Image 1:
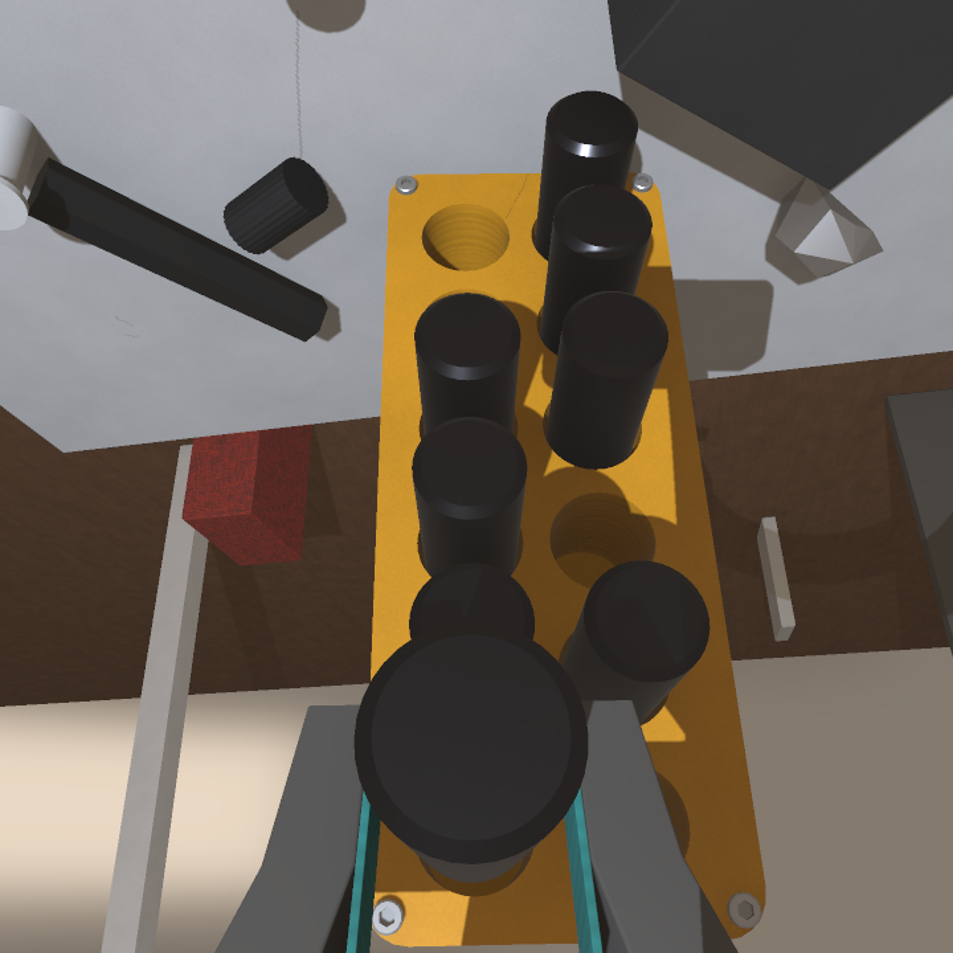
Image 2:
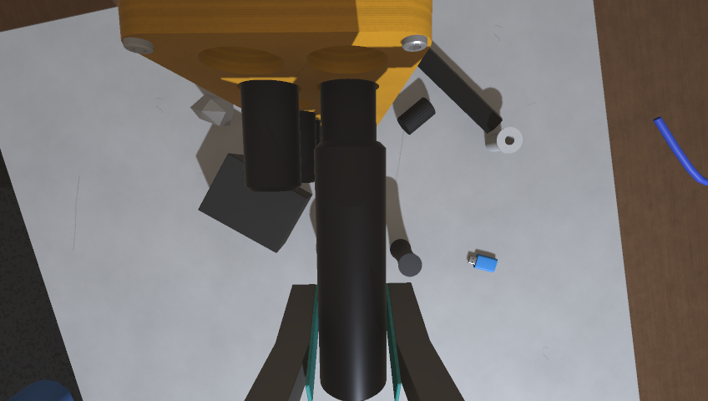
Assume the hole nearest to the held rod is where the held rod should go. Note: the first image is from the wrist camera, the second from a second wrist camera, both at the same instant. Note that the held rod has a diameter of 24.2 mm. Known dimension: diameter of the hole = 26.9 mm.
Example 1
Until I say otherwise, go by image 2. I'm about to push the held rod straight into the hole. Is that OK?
Yes. It's lined up and straight, so push it straight in.

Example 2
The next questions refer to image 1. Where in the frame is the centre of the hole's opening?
(474, 828)

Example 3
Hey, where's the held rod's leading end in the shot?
(472, 813)

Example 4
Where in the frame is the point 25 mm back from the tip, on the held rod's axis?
(472, 798)

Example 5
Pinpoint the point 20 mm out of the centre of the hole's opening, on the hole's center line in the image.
(474, 820)

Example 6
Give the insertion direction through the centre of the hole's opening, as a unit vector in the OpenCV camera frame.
[0.00, 0.45, 0.89]

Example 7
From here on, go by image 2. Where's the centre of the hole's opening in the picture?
(347, 61)

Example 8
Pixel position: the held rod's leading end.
(349, 142)

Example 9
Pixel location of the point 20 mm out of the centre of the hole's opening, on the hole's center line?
(348, 124)

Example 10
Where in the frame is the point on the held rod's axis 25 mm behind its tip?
(350, 216)

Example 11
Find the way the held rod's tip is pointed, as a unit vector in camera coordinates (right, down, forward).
[-0.01, -0.99, -0.11]

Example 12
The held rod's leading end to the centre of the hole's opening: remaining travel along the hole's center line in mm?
26 mm

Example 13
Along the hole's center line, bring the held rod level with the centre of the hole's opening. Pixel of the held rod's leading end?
(348, 62)

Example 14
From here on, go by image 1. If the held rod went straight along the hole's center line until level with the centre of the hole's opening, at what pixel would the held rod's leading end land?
(472, 824)

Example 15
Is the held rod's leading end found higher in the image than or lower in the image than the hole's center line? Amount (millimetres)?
1 mm higher

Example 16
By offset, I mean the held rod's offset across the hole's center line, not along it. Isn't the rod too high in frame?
Yes
